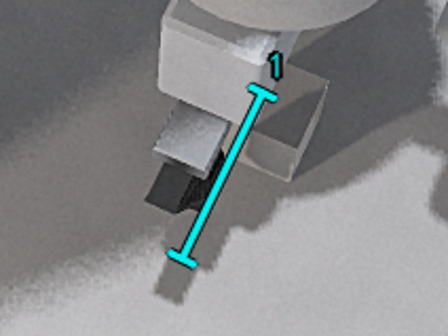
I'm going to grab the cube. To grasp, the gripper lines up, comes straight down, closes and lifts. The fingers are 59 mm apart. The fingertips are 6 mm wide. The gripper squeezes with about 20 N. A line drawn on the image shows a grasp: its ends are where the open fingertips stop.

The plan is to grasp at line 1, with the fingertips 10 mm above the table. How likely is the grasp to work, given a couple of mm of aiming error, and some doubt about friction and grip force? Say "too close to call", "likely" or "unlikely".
unlikely
